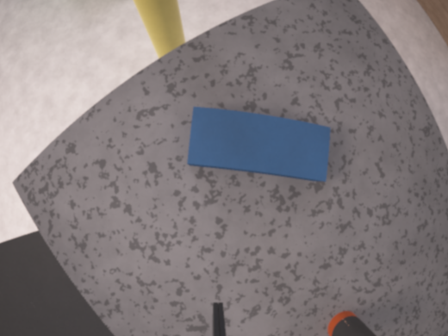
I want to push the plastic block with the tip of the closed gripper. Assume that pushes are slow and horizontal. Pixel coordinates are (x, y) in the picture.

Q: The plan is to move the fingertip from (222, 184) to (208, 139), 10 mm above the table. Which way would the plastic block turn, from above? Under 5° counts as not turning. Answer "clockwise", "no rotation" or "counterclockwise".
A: clockwise
